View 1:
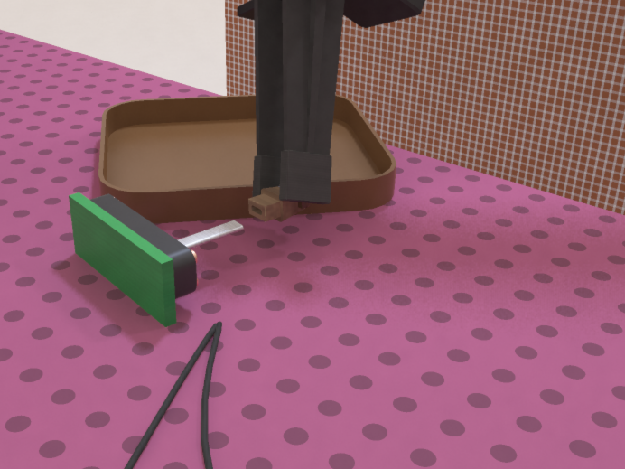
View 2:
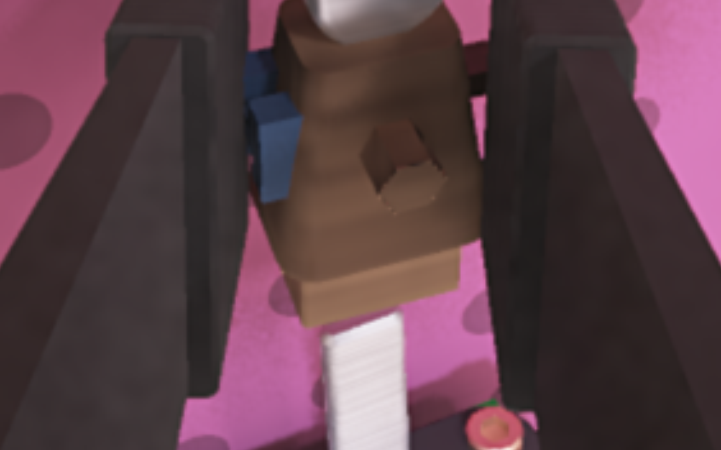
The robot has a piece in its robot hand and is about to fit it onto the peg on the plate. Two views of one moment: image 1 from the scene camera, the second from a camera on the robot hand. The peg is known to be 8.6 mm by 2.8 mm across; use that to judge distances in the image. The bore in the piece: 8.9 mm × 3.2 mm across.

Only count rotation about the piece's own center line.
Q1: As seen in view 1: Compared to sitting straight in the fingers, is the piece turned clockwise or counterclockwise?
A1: clockwise
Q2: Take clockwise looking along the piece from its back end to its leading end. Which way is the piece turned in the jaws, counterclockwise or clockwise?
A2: counterclockwise
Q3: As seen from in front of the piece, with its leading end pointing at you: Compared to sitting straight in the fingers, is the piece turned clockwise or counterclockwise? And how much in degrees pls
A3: clockwise, 20 degrees
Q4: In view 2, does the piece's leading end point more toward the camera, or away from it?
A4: away
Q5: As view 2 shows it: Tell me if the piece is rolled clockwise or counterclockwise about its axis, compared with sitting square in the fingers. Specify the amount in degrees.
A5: counterclockwise, 20 degrees
